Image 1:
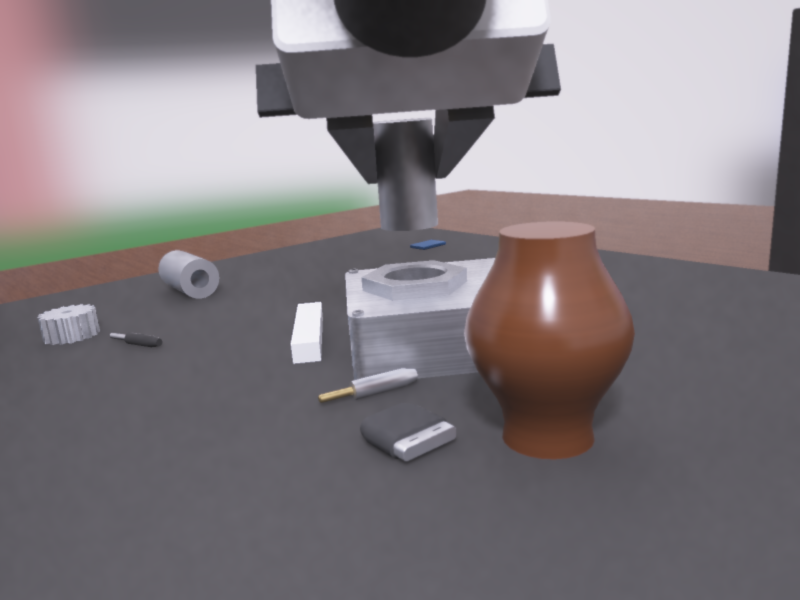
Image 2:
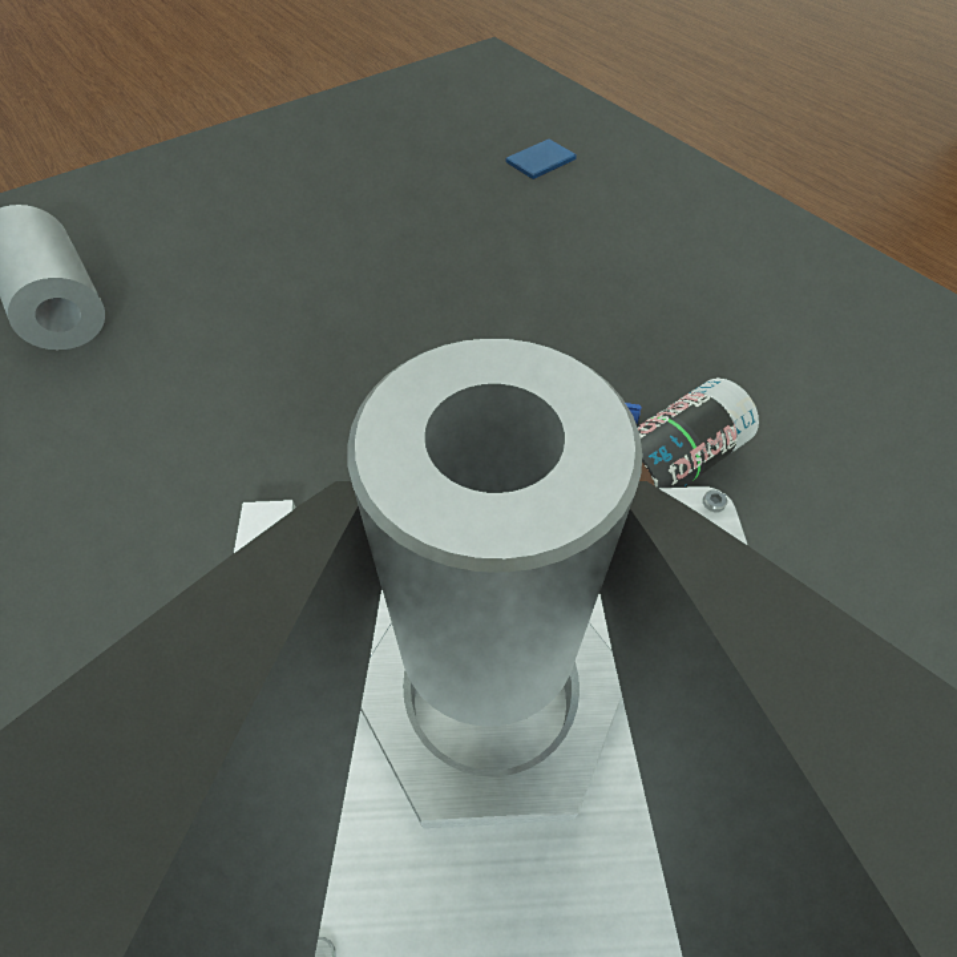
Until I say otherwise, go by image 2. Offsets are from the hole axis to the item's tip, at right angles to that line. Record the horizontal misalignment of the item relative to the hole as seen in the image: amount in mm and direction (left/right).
1.0 mm left
